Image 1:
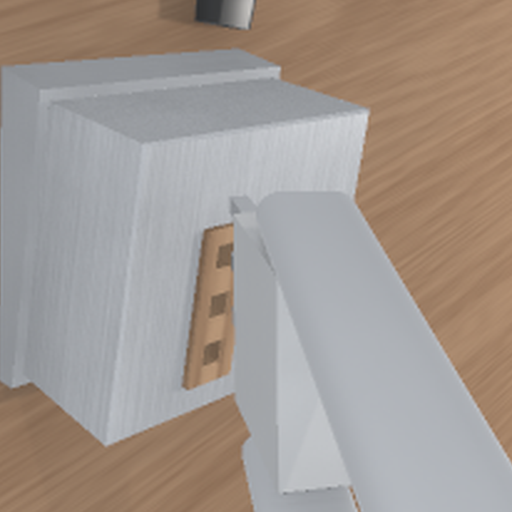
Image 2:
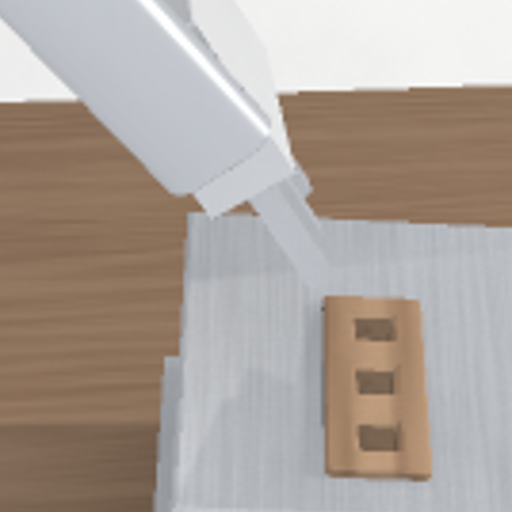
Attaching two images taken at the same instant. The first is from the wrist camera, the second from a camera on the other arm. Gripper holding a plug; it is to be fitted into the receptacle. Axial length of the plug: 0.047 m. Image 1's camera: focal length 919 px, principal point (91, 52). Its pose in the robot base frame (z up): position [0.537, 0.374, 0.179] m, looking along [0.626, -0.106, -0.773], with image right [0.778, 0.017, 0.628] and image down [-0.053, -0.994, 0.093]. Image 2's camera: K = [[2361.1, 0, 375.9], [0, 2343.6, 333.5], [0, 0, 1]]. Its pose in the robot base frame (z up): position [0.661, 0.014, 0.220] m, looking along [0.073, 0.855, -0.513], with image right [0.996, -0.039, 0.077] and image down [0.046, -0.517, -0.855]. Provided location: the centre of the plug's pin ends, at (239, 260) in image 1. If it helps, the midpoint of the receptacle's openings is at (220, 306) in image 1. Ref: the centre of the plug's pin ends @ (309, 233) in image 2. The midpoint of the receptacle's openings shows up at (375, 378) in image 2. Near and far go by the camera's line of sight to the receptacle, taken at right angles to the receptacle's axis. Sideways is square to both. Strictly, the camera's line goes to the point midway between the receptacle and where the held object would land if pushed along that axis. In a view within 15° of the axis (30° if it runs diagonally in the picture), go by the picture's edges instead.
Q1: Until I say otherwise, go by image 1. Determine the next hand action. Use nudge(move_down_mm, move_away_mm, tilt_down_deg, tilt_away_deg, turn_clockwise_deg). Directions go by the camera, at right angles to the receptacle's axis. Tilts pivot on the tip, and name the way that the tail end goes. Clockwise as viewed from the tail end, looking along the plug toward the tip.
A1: nudge(10.6, 17.9, -15, 29, 8)
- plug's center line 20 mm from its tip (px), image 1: (268, 305)
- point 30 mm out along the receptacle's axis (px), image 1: (329, 372)
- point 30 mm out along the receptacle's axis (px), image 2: (393, 208)
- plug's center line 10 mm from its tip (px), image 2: (275, 183)
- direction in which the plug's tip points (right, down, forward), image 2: [0.47, 0.69, 0.55]
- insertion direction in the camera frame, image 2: [-0.08, 0.78, 0.63]
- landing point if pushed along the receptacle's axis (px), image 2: (305, 296)
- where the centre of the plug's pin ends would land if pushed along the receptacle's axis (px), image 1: (199, 238)
